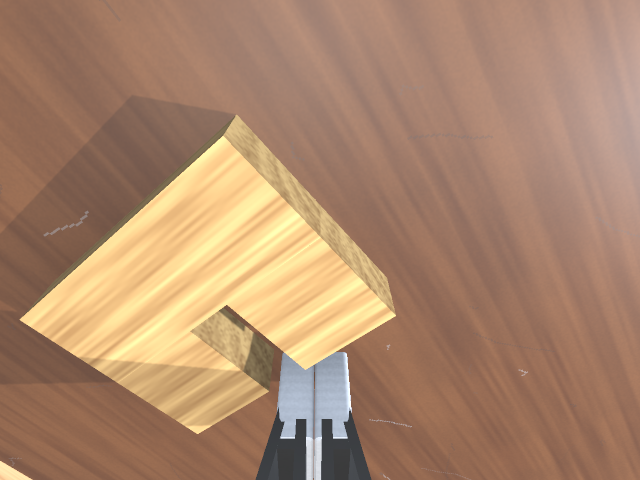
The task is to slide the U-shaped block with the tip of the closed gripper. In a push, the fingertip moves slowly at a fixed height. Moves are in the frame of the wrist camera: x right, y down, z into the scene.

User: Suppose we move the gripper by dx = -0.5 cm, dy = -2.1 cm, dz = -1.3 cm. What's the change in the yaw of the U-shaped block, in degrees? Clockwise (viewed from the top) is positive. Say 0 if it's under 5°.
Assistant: -13
